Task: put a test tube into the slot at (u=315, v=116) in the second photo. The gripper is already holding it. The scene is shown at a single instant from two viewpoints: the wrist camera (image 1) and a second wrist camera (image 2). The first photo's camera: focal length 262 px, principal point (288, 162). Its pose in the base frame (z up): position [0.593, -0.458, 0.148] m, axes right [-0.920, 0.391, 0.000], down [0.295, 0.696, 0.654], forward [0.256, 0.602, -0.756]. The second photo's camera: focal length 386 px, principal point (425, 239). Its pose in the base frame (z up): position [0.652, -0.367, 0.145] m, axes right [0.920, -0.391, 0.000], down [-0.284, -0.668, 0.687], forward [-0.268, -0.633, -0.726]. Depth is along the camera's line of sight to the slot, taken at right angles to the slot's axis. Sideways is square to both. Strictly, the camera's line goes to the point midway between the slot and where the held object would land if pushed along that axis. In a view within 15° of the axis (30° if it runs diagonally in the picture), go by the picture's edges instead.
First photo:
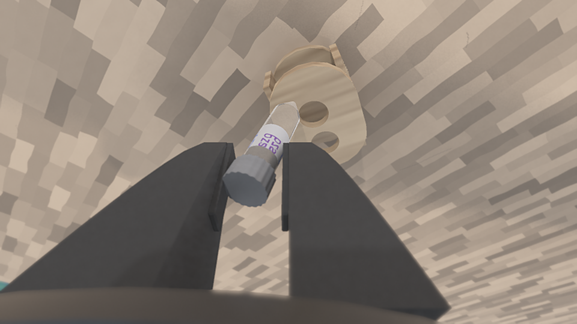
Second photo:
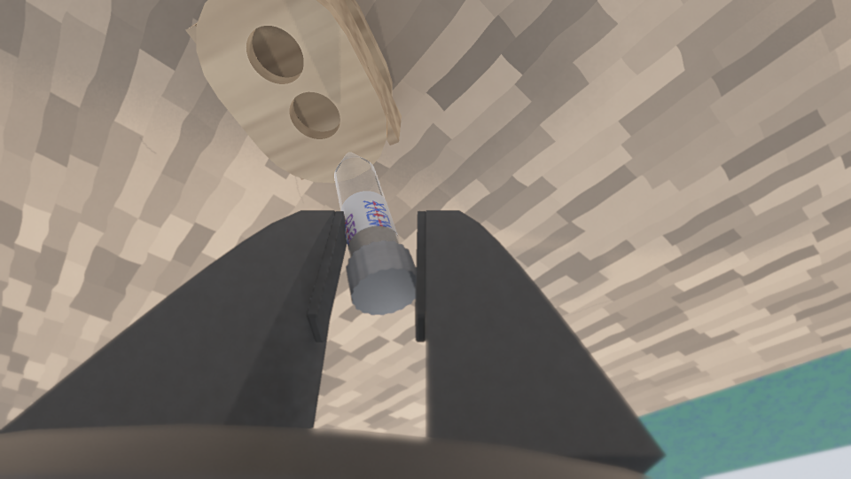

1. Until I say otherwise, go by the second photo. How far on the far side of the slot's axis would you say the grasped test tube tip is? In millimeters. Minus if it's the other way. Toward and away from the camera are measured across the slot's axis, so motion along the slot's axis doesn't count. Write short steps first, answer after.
The second photo: tip at (350, 156), slot at (315, 116)
The first photo: tip at (292, 104), slot at (313, 114)
Let g be the gap along the axis, d the offset away from the second photo's camera, and s the offset to the right in the second photo
s ≈ 12.0 mm
In the second photo it looks 5.1 mm out along the axis: 0.5 g + 0.86 d - 0.09 s = 5.1
In the first photo it looks -5.4 mm out along the axis: 0.52 g - 0.69 d - 0.51 s = -5.4
Solving: g = 6.2 mm, d = 3.6 mm
So: 3.6

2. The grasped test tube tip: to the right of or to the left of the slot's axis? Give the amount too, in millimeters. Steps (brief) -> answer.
Tip at (350, 156), slot at (315, 116)
Gap along the axis ≈ 6.2 mm
Pushed straight in, it lands at (353, 144)
Its miss has a component of 45.3 px to the right
Scale that way ≈ 3.76 px/mm
Offset = 45.3 / 3.76 = 12.0 mm
So: right, 12.0 mm

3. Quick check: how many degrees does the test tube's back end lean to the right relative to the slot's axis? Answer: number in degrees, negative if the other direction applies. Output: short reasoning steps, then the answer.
Tip at (350, 156)
30 mm back along its center line: (369, 226)
If it were straight, that would be at (330, 229)
The difference has a component of 34.4 px to the right
At about 4.61 px/mm, that's 34.4 / 4.61 = 7.5 mm
Its back end leans asin(7.5 / 30) = 14° that way, so its tip points to the left
So: 14
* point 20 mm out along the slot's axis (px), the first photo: (317, 141)
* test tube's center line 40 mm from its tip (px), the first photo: (256, 167)
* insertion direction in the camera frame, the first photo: [0.00, -0.65, 0.76]
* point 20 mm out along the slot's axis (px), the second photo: (297, 155)
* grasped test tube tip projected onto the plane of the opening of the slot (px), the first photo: (292, 97)

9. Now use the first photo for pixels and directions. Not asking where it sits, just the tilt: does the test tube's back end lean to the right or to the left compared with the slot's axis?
left

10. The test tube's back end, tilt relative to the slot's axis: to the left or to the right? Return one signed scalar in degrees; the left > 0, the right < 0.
16

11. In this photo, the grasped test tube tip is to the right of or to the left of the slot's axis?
left

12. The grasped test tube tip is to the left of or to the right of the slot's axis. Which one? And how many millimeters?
left, 8.2 mm
